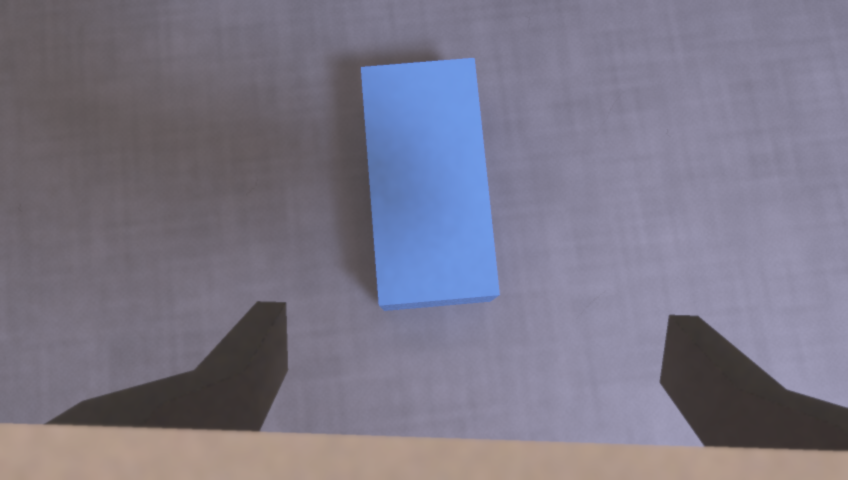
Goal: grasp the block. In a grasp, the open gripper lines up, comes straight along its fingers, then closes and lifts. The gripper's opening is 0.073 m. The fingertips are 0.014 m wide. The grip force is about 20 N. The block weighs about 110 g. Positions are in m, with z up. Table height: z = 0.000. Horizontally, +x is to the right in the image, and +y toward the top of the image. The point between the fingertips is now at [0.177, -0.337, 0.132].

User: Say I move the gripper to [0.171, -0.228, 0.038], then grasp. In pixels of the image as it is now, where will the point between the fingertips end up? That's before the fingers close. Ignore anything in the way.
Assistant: [433, 42]

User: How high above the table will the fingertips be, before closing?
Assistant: 0.038 m

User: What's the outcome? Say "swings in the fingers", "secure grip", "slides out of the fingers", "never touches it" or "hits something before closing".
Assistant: never touches it
